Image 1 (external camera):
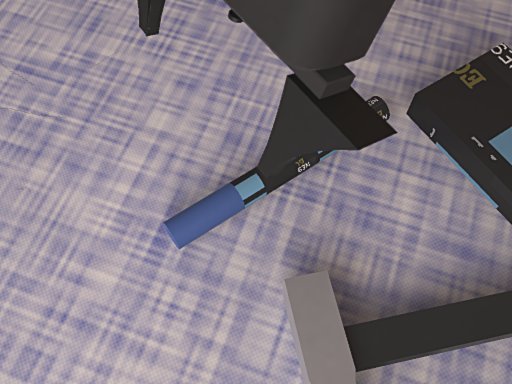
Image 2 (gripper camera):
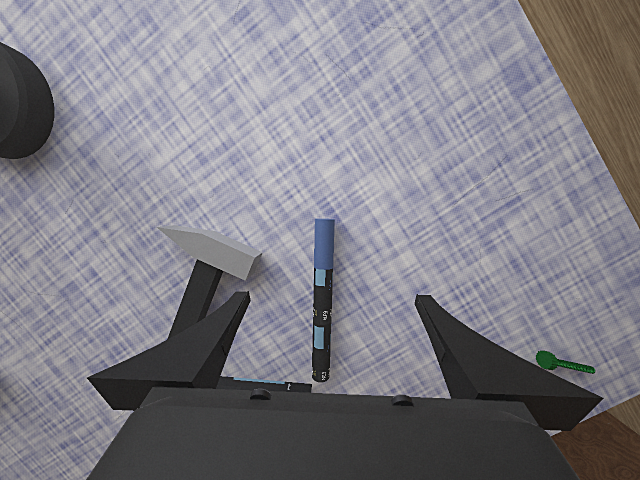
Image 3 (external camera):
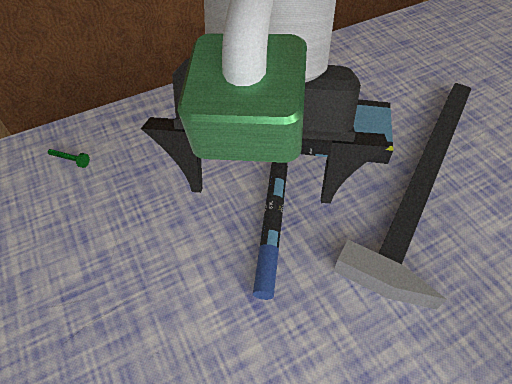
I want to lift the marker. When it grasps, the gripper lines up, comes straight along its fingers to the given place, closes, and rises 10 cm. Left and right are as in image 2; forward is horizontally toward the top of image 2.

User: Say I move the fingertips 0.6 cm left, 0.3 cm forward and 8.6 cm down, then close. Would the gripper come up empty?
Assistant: No

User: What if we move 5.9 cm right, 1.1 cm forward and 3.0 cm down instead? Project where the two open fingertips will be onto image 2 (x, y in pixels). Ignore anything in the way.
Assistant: (367, 259) and (503, 261)

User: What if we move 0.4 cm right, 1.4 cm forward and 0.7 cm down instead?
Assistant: (261, 262) and (419, 264)

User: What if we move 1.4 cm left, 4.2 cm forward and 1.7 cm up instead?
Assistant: (192, 203) and (400, 203)
